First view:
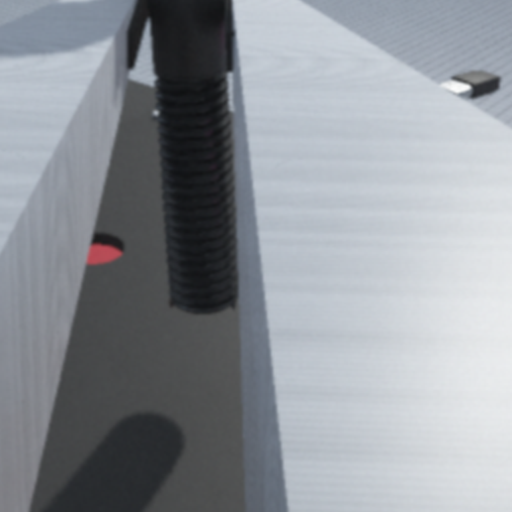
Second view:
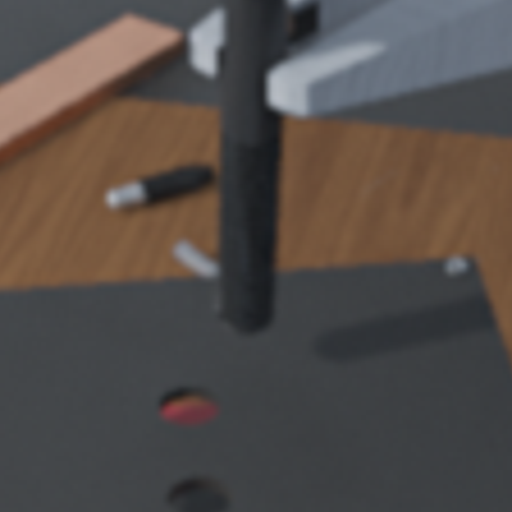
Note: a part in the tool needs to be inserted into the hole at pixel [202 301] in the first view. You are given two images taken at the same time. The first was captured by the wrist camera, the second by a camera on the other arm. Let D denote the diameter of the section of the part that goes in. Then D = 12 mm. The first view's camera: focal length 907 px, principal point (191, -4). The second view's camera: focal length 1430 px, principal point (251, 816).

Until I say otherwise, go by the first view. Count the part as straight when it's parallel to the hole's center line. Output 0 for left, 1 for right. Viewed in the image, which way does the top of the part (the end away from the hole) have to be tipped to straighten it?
1

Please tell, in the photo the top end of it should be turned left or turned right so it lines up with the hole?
right

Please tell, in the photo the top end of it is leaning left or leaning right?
left

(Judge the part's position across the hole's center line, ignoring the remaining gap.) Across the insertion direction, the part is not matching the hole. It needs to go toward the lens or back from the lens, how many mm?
Back from the lens, 17 mm.
